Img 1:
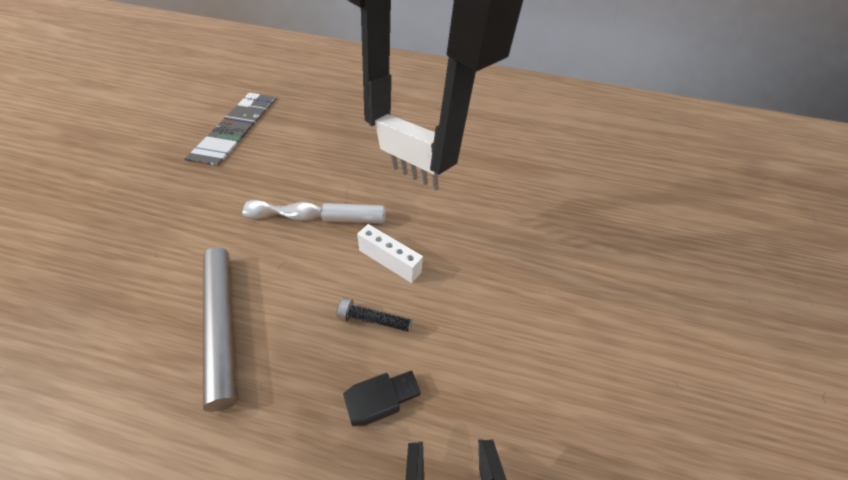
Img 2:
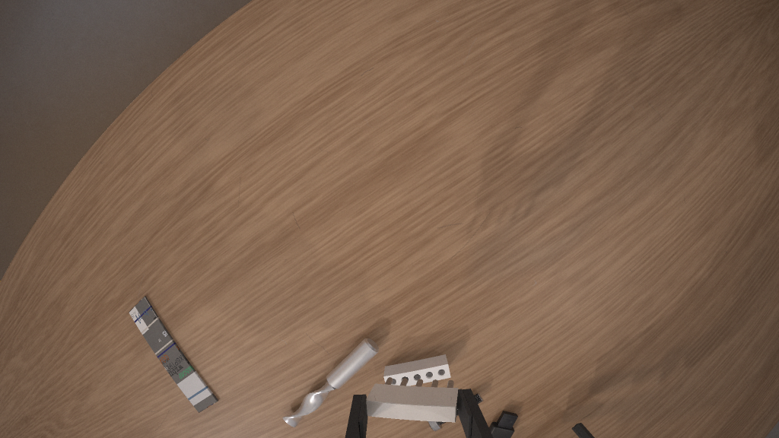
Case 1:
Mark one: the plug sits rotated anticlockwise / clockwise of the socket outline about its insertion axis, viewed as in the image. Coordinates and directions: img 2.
clockwise
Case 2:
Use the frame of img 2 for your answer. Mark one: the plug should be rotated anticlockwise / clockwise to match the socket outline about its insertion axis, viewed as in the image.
anticlockwise
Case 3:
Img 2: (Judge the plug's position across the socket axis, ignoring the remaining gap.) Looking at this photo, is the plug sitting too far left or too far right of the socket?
It's sitting too far right.
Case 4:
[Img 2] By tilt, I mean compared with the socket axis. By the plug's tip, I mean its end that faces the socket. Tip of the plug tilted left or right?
Right
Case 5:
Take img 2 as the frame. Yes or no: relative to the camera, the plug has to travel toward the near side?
No
